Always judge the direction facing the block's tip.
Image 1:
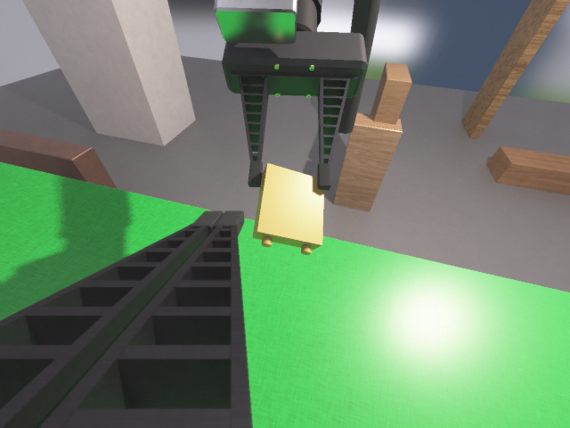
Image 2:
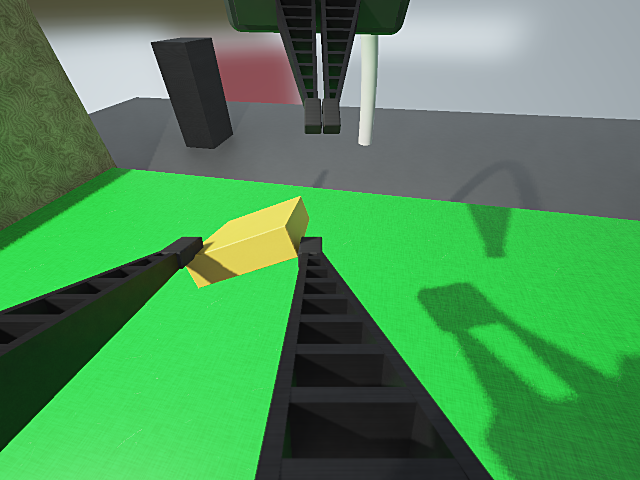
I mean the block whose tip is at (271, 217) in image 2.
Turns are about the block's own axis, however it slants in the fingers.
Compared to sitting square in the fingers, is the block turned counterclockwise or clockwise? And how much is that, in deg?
20.0 deg clockwise
